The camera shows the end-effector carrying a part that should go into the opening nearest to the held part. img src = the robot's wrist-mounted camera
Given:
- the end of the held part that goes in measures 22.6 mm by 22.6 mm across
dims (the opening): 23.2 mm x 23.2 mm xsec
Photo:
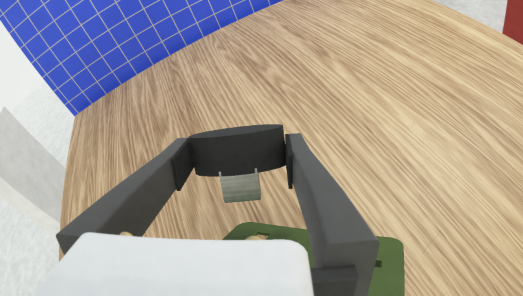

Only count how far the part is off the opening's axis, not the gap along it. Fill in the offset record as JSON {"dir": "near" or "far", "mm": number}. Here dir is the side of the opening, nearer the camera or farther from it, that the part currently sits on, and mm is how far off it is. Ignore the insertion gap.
{"dir": "far", "mm": 2.0}
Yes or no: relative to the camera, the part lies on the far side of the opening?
Yes
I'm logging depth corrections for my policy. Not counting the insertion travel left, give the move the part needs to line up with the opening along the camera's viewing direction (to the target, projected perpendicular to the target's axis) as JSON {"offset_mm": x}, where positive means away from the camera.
{"offset_mm": -2.0}
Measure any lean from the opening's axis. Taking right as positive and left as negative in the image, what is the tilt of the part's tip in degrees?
4°
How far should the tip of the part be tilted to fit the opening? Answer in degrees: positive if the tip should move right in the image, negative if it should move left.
-4°
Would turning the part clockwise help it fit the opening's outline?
Yes.
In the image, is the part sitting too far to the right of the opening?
No
